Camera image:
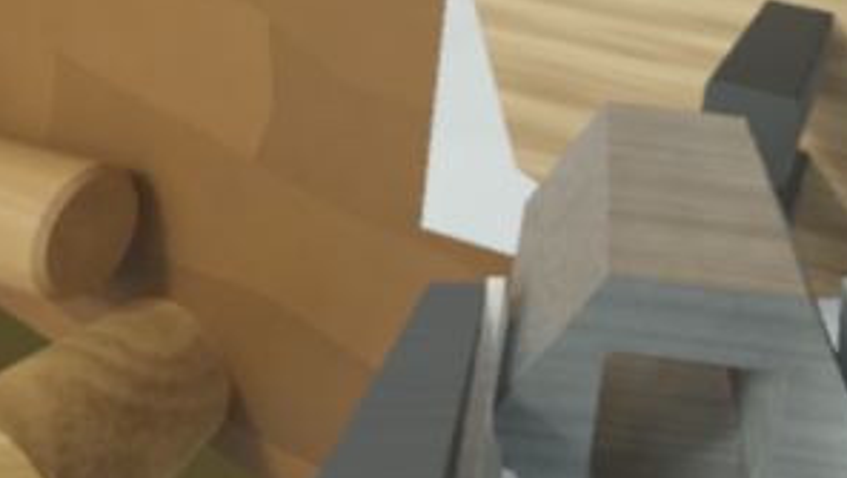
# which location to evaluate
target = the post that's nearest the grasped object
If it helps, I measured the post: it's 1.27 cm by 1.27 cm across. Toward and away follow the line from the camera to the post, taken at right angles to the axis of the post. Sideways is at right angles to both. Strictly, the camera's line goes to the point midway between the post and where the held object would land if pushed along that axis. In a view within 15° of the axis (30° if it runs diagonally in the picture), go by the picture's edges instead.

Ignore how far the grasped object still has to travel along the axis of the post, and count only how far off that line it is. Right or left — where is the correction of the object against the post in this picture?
Right

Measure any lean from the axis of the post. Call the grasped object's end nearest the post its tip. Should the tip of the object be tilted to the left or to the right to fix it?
The tip should be tilted to the right.

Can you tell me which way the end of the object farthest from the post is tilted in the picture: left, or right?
Right
